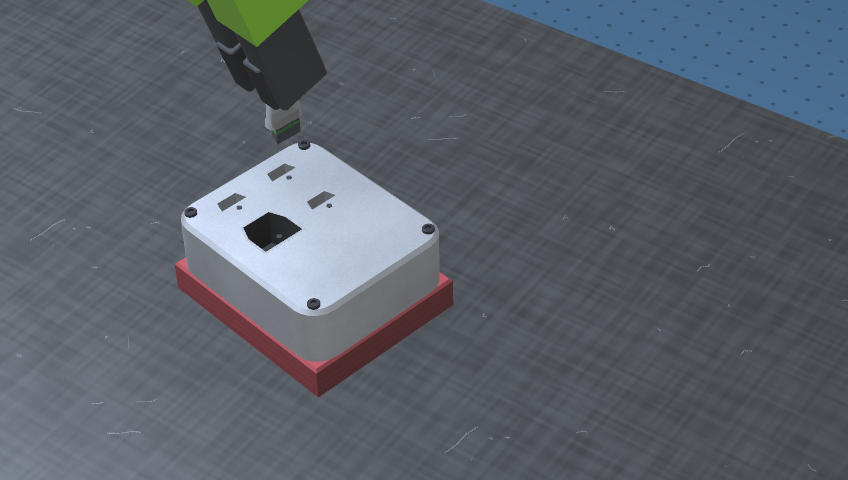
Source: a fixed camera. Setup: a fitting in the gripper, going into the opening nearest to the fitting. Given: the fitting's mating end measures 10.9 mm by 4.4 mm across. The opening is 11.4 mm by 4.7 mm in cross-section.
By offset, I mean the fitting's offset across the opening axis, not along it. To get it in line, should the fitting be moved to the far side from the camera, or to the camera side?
To the far side from the camera, 1.1 mm.
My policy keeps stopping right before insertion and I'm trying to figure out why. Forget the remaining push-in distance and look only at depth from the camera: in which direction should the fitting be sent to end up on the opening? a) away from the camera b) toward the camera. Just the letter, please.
a
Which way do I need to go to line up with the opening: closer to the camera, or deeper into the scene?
Deeper into the scene.
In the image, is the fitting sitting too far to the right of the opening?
Yes
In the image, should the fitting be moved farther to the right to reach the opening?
No
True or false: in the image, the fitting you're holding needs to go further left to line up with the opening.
True
